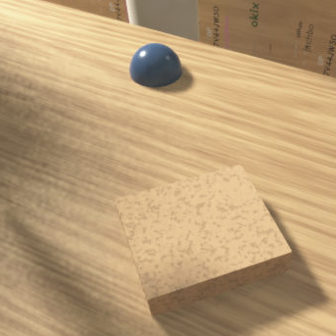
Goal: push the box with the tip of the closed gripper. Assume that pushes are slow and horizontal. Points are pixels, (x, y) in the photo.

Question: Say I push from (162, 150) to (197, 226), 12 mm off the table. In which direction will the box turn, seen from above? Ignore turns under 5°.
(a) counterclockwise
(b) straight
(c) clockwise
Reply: b

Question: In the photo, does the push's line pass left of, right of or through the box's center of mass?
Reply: Through it

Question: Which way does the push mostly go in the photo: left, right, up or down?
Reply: down
